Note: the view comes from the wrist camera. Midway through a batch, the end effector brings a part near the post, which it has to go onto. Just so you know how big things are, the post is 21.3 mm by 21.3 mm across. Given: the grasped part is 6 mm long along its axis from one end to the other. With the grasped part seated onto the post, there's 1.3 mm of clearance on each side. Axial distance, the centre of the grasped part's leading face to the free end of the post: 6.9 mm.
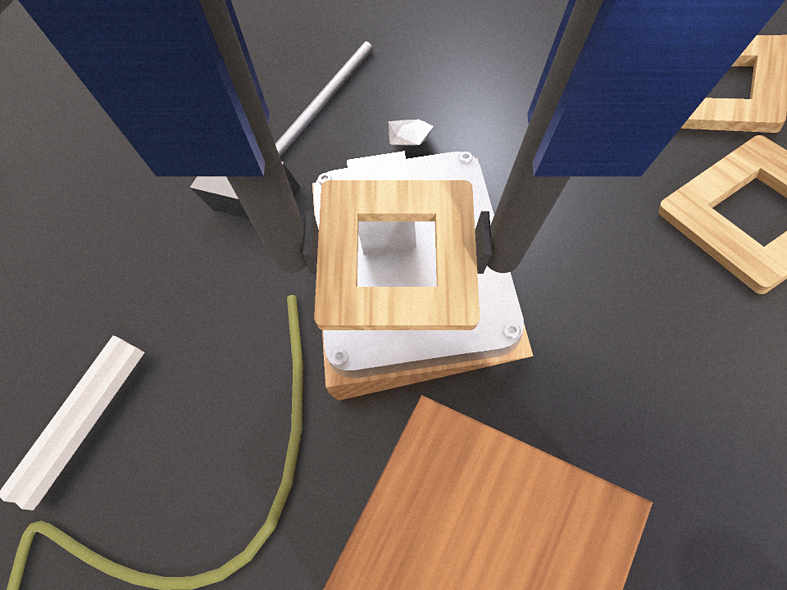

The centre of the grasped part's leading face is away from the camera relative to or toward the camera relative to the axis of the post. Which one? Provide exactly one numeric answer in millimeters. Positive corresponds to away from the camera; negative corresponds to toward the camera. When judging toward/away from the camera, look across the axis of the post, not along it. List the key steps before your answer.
Leading end at [396, 256], post at [378, 177]
Gap along the axis ≈ 6.9 mm
Pushed straight on, it lands at [398, 268]
Its miss has a component of 92.8 px toward the camera
Scale that way ≈ 2.37 px/mm
Offset = 92.8 / 2.37 = 39.2 mm
Answer: -39.2

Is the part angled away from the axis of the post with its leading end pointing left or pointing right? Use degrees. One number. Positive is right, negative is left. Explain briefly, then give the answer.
Leading end at [396, 256]
10 mm back along its center line: [397, 242]
If it were straight, that would be at [394, 237]
The difference has a component of 2.0 px right
At about 3.44 px/mm, that's 2.0 / 3.44 = 0.6 mm
Its rear end leans asin(0.6 / 10) = 3° that way, so its leading end points left
Answer: -3

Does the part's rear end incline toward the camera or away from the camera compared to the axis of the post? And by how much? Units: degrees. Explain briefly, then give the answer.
If it were straight, the part would be seen about 34° from end-on
It's seen about 23° from end-on
Its rear end leans 34 - 23 = 11° toward the camera, so its leading end points away from the camera
Answer: Toward, 11°

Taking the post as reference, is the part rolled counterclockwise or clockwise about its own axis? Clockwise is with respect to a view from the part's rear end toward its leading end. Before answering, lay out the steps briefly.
Across its leading end, its midline runs from [320, 256] to [473, 256]
Matched to the post, that would run from [320, 266] to [472, 247]
So it's rolled about 8° clockwise
Answer: Clockwise
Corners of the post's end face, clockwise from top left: [346, 159], [404, 151], [412, 195], [351, 205]
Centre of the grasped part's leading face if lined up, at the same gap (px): [376, 163]
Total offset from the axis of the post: 39.3 mm
